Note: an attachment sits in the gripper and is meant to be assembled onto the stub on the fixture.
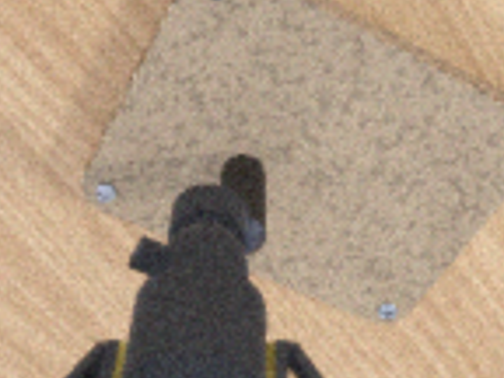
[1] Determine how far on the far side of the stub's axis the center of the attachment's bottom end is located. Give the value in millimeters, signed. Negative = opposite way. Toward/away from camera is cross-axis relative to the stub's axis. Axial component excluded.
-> -6.3
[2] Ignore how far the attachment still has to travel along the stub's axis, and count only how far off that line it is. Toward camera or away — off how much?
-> 6.3 mm toward the camera.
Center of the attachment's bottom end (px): [209, 214]
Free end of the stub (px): [241, 241]
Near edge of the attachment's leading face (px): [210, 182]
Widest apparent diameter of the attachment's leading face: 77 px
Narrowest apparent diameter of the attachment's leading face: 62 px
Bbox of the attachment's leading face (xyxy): [171, 182, 248, 244]
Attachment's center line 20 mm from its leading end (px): [203, 284]
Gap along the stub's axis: 0.3 mm
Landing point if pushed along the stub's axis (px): [209, 213]
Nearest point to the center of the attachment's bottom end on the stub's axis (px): [241, 242]
